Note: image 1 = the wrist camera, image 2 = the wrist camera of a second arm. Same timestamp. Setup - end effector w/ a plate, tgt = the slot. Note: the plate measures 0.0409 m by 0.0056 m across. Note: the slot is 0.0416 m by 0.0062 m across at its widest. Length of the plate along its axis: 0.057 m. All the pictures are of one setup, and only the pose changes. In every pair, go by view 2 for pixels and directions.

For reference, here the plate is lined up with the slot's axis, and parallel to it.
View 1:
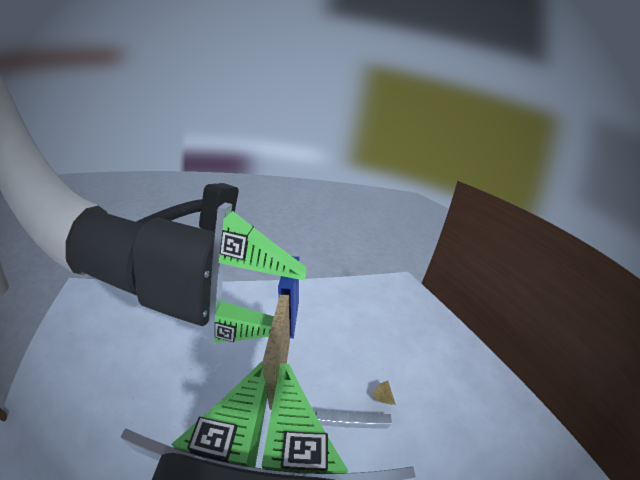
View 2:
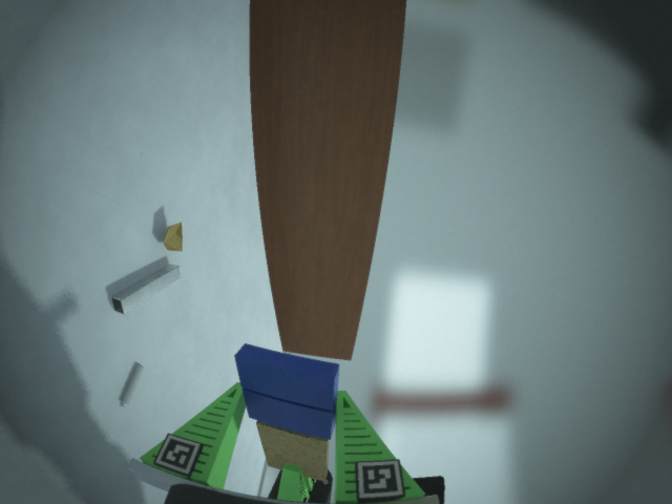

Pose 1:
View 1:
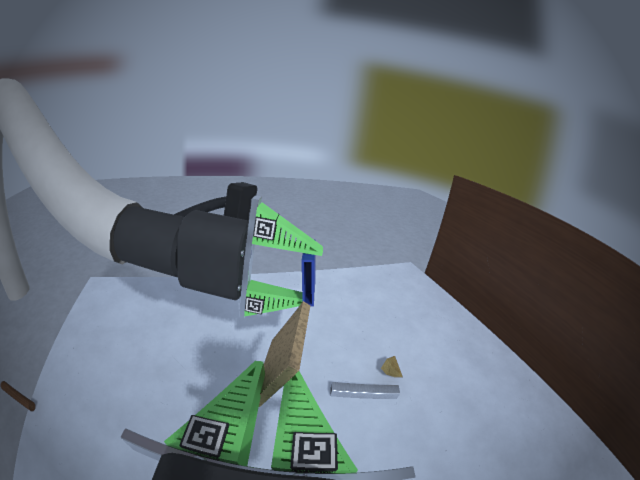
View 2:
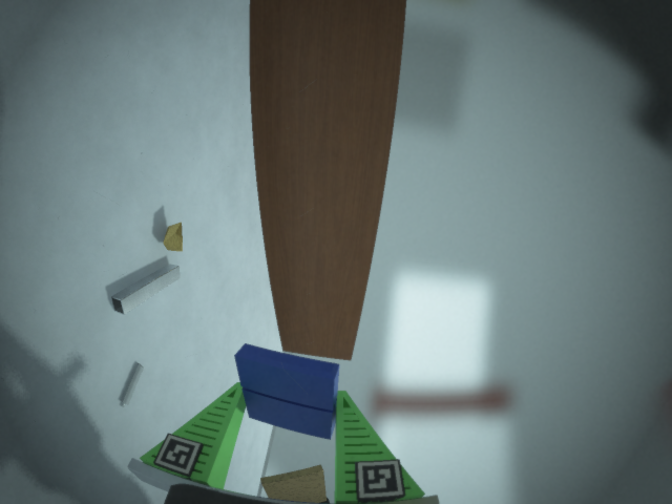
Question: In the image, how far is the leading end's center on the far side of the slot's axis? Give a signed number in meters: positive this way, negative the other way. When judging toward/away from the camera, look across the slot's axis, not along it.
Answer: -0.008
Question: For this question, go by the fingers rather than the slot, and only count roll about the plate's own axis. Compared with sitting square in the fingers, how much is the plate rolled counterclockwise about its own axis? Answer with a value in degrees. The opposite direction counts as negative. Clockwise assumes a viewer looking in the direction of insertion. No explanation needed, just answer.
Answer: -32
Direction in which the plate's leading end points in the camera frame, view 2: [-0.02, -0.97, -0.24]

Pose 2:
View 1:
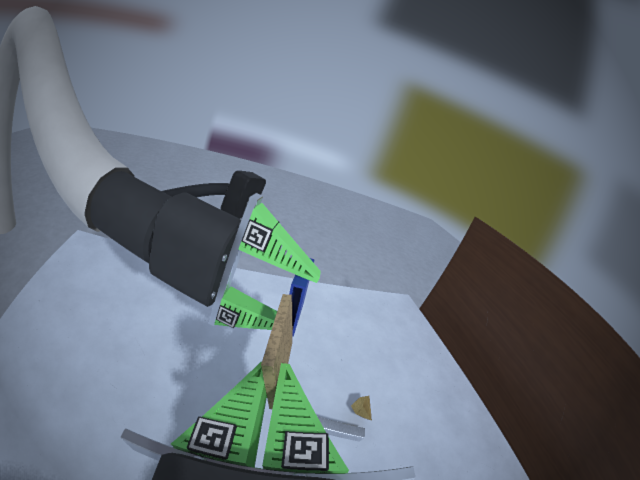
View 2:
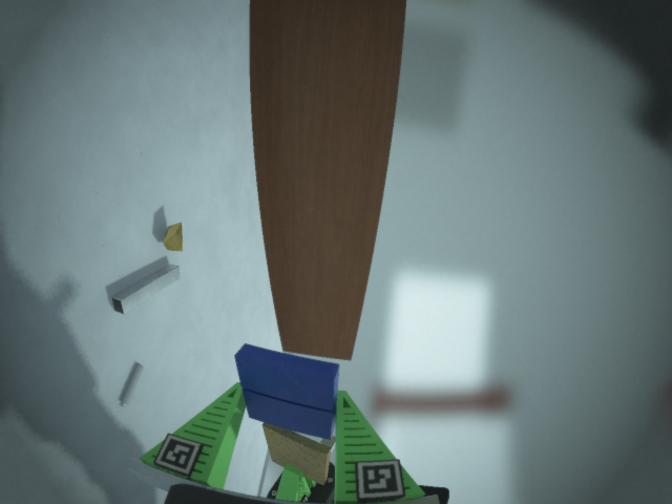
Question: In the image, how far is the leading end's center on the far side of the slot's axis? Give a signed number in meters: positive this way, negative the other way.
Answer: -0.002
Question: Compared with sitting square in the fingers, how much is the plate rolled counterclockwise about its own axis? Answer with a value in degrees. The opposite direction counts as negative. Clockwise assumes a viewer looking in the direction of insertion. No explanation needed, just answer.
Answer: 0
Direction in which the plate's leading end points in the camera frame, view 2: [0.06, -0.93, -0.36]
